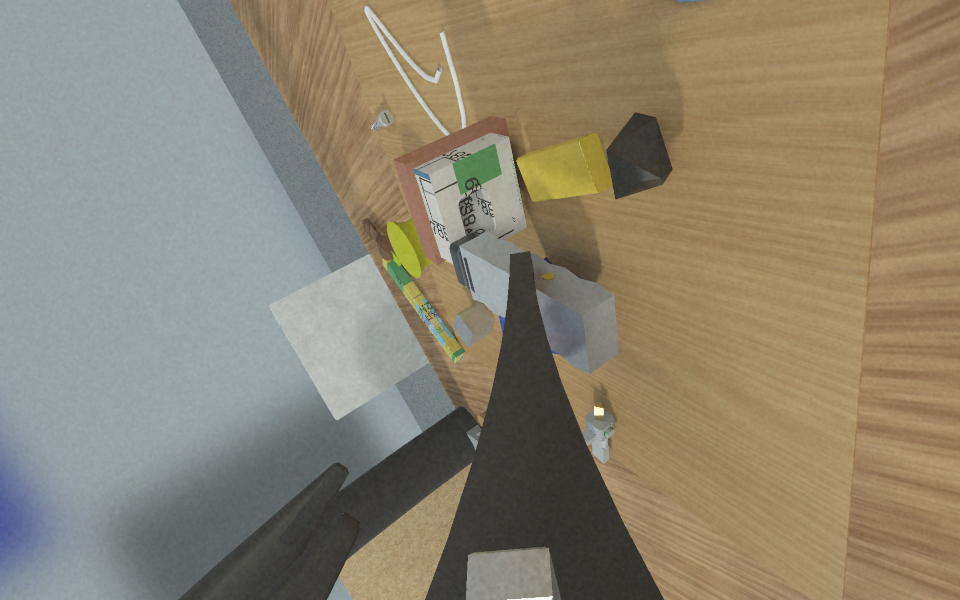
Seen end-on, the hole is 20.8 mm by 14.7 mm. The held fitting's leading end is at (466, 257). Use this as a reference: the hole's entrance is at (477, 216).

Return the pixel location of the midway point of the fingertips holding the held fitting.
(529, 298)
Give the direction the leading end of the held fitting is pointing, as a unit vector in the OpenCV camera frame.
[-0.56, -0.36, 0.75]
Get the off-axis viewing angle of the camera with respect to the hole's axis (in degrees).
37 deg
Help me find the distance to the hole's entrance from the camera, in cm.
22.7 cm
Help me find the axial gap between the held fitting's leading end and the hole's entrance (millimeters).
6 mm
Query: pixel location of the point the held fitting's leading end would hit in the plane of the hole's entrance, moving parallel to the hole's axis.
(459, 253)
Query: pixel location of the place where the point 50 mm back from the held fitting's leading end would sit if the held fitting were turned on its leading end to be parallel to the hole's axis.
(543, 301)
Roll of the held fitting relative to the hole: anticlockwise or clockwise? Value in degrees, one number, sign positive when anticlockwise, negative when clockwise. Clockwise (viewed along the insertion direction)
-2
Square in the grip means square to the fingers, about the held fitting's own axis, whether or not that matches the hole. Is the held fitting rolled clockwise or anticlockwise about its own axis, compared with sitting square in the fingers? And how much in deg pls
0 deg
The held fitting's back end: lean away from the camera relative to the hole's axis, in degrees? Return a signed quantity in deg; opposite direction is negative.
0
